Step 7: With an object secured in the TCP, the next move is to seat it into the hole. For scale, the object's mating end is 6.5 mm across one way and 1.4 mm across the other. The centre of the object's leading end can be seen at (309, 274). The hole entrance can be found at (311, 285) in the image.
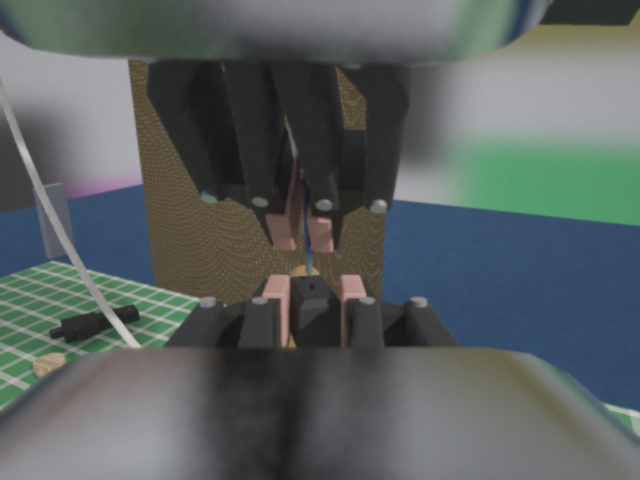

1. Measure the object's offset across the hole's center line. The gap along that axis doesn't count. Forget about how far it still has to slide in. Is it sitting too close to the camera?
No

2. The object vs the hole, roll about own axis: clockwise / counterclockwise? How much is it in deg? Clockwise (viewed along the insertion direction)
0°

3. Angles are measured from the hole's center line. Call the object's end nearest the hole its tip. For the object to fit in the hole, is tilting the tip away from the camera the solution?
Yes

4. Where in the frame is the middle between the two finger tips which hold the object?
(307, 220)

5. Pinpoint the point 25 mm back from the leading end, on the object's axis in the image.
(308, 206)

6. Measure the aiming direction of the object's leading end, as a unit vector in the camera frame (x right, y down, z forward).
[0.00, 0.98, 0.21]

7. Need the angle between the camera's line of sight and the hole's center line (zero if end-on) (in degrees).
66°

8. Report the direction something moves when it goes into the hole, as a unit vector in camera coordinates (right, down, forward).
[-0.03, 0.95, 0.31]

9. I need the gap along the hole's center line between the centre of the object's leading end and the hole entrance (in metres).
0.0023 m

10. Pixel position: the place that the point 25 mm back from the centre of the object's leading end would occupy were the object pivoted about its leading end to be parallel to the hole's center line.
(310, 207)

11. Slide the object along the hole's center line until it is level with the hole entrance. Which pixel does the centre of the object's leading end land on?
(309, 279)
